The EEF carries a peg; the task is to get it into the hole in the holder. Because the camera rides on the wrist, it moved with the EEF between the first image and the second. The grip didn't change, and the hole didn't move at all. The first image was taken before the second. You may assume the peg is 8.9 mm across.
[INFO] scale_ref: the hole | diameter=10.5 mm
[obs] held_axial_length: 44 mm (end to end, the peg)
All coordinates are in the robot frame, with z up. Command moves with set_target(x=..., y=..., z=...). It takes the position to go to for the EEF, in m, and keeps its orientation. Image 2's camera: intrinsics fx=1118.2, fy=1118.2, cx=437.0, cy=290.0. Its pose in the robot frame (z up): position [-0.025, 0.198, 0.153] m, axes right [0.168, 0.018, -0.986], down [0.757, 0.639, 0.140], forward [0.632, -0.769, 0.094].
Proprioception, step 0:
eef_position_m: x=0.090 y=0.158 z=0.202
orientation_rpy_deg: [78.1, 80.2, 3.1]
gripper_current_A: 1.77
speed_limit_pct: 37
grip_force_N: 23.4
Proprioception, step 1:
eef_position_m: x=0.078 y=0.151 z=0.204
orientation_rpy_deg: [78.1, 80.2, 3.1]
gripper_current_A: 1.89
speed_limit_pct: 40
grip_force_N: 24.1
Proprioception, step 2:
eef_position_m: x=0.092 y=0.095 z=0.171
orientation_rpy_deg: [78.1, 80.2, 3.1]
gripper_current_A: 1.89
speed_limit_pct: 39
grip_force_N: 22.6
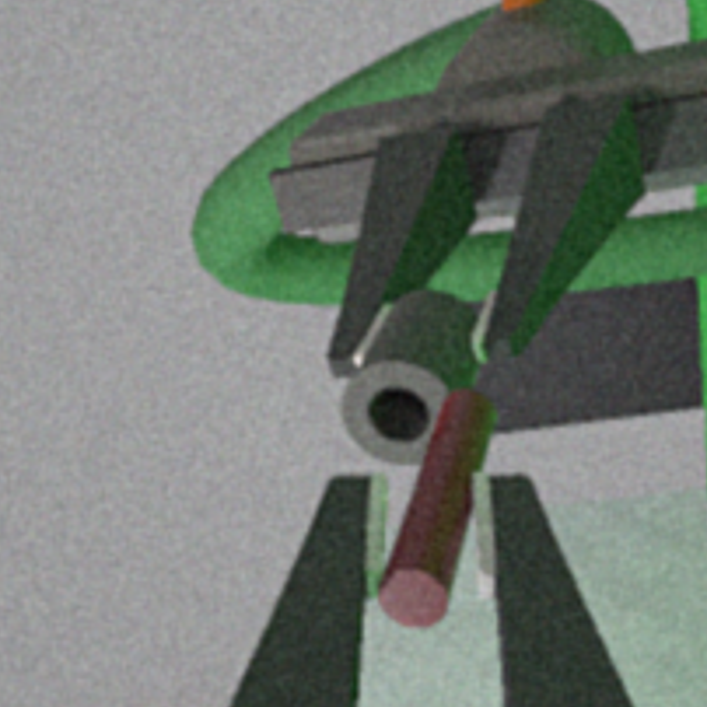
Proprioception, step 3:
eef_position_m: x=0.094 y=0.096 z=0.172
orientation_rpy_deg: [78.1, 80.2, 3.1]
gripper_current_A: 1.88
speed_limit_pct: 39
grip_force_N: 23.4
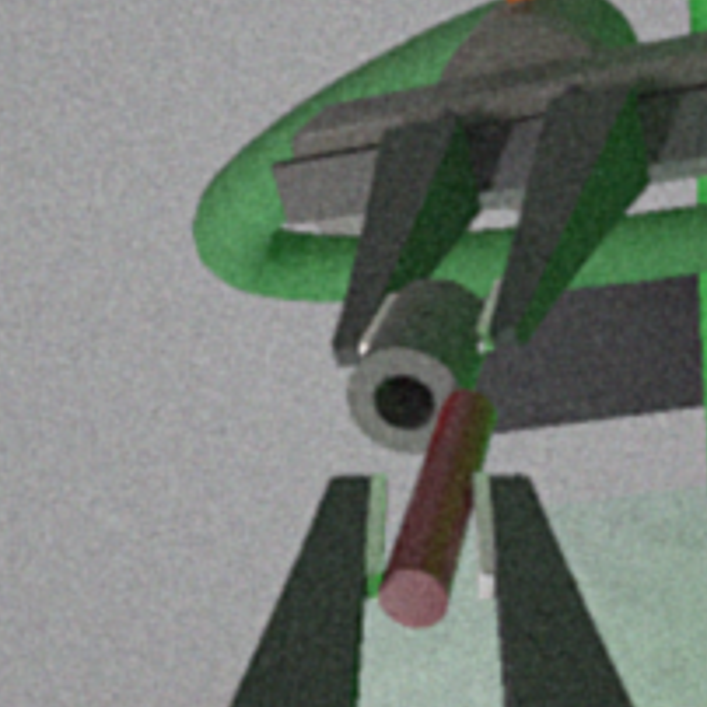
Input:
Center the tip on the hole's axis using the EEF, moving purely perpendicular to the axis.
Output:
set_target(x=0.093, y=0.094, z=0.182)
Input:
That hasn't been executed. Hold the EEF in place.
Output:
set_target(x=0.094, y=0.096, z=0.172)
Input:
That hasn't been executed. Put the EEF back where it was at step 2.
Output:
set_target(x=0.092, y=0.095, z=0.171)
